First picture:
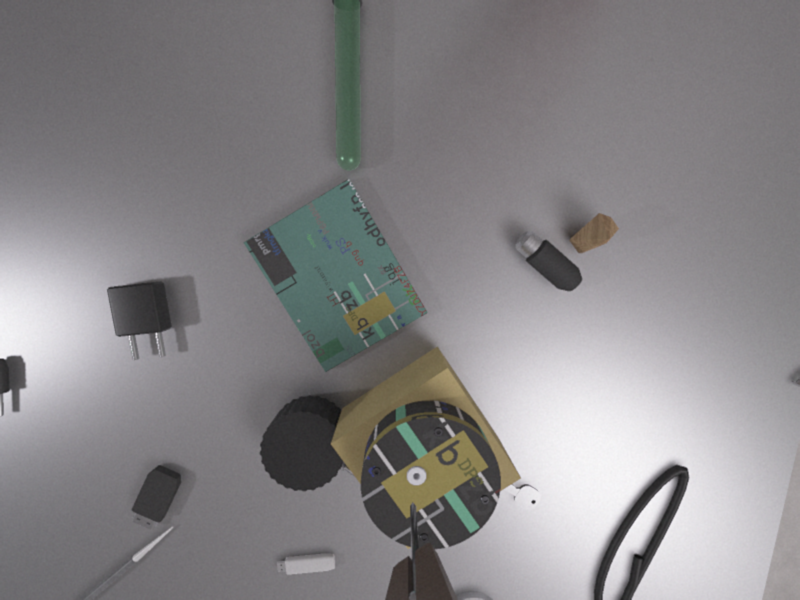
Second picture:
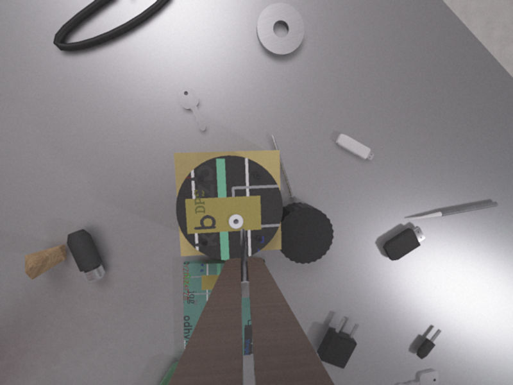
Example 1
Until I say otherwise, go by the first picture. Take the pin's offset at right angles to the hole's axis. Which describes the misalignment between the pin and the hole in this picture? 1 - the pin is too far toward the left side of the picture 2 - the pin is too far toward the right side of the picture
1
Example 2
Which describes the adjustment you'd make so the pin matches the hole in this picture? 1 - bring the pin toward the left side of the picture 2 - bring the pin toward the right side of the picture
2
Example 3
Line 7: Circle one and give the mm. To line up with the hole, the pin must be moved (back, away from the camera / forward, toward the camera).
Forward, toward the camera, 1.9 mm
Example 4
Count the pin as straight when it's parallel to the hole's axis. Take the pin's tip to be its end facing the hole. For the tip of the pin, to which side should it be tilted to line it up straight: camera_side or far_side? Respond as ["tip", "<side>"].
["tip", "camera_side"]
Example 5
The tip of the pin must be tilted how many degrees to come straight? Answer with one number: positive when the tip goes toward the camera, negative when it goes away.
+7°
